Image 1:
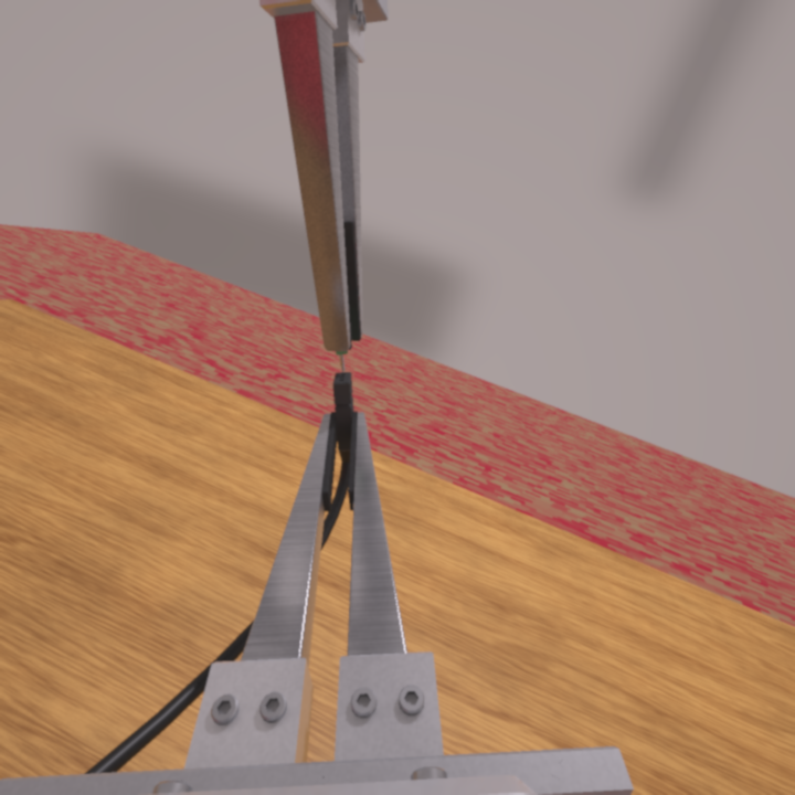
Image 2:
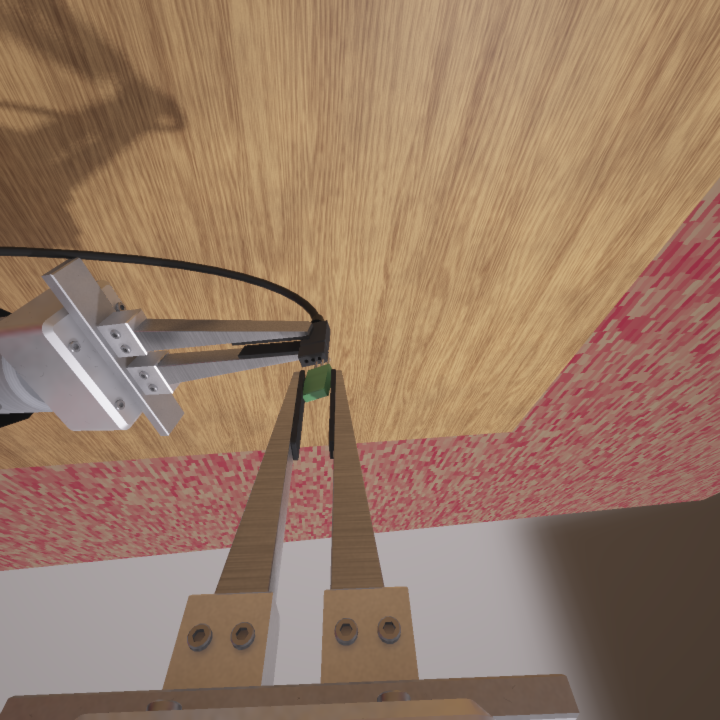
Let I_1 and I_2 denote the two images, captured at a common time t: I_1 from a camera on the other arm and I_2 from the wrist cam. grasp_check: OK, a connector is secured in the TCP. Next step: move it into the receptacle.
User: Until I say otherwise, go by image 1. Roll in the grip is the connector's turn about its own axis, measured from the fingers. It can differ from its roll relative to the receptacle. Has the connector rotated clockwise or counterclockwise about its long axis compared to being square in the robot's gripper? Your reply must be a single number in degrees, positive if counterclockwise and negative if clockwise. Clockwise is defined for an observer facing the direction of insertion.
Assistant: 23

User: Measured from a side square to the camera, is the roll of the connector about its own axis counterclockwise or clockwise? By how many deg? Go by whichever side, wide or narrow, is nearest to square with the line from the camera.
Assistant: Counterclockwise, 4°

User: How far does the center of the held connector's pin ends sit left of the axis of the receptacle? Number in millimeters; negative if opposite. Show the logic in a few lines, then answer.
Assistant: Tip at (342, 368), receptacle at (342, 377)
Gap along the axis ≈ 1.6 mm
Pushed straight in, it lands at (342, 372)
Its miss has a component of 1.0 px right
Scale that way ≈ 3.19 px/mm
Offset = 1.0 / 3.19 = 0.3 mm
=> -0.3

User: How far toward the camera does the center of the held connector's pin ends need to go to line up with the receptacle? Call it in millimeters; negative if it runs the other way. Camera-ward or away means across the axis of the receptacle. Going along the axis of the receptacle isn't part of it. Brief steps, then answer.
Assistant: Image 1: tip at (342, 368), receptacle at (342, 377)
Image 2: tip at (323, 360), receptacle at (312, 360)
Let g be the gap along the axis, d the offset away from image 1's camera, and s the offset to the right in image 1
s ≈ 0.3 mm
In image 1 it looks 2.9 mm out along the axis: 0.94 g + 0.33 d = 2.9
In image 2 it looks 3.7 mm across the axis (right is positive): 0.87 d + 0.49 s = 3.7
Solving: g = 1.7 mm, d = 4.1 mm
=> 4.1

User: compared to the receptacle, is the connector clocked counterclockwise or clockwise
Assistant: counterclockwise

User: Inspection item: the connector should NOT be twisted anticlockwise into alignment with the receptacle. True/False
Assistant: True

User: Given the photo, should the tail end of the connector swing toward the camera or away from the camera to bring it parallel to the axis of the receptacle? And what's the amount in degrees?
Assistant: Away, 4°
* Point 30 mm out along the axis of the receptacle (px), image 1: (335, 278)
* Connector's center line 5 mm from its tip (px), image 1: (340, 353)
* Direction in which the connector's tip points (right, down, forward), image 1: [0.06, 0.89, 0.45]
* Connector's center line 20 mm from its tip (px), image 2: (314, 395)
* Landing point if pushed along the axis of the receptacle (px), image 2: (323, 357)

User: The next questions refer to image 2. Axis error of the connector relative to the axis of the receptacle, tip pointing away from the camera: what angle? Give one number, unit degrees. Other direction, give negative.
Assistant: 0

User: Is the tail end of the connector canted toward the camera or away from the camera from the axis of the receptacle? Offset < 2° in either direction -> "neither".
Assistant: neither
